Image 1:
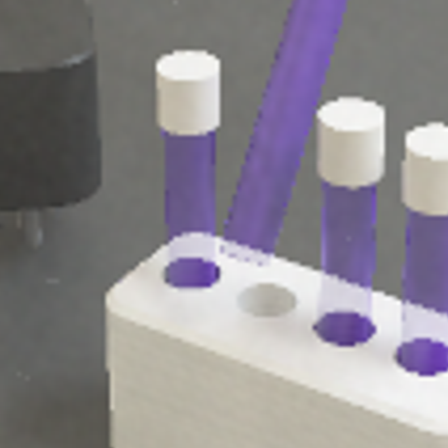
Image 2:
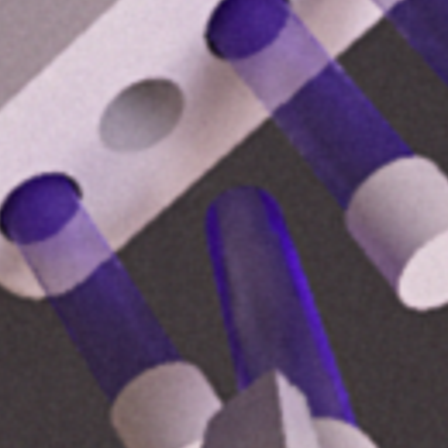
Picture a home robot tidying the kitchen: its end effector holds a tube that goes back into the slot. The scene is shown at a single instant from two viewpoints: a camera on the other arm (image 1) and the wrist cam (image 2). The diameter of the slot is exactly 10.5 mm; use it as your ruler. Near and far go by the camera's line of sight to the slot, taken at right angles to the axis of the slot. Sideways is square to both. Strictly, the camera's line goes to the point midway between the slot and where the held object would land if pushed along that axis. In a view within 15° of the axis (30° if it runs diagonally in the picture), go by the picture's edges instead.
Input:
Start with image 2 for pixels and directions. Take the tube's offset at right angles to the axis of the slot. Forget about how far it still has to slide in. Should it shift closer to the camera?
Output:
Yes
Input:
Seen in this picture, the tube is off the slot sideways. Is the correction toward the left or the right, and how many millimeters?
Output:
Toward the left, 2 mm
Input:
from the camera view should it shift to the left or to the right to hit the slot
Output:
to the left
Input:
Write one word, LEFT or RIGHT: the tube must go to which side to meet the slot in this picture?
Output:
LEFT
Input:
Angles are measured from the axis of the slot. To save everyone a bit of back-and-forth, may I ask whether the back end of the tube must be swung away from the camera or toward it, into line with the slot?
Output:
Away
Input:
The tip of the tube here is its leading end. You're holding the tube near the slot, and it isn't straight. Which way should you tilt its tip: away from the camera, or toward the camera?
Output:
toward
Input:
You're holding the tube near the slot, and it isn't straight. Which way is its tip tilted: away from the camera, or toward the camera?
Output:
away
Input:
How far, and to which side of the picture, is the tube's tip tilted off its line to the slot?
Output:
7° to the right
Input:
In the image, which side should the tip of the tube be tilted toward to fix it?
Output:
Left
